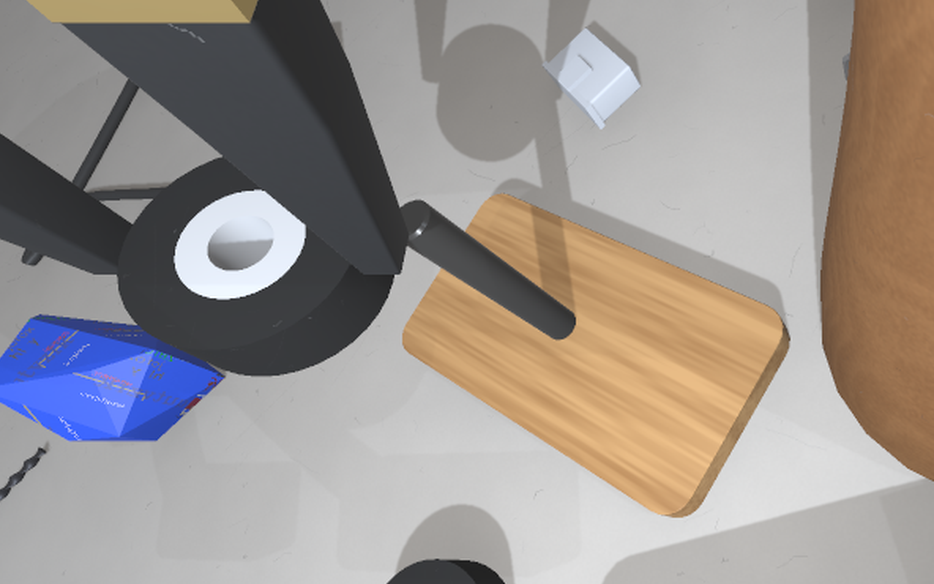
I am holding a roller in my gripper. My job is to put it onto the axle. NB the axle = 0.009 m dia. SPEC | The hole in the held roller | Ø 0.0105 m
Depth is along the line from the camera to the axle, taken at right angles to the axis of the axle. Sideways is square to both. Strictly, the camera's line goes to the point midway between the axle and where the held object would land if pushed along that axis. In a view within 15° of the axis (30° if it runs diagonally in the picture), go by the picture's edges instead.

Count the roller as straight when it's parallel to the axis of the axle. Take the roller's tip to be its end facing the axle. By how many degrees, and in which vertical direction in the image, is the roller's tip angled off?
11° down

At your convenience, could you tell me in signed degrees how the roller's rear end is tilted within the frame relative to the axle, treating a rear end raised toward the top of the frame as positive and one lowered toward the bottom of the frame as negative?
+11°

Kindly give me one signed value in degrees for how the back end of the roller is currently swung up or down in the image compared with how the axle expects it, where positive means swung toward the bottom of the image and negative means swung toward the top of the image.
-11°

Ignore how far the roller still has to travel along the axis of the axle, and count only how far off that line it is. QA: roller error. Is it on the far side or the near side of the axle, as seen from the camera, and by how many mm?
Far side, 6.8 mm

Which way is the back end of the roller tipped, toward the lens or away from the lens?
Toward the lens

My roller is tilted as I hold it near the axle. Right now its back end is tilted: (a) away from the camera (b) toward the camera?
b

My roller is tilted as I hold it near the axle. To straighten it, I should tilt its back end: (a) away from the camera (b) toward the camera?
a

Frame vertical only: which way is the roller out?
Toward the bottom

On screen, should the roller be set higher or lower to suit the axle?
higher

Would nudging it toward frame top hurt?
No
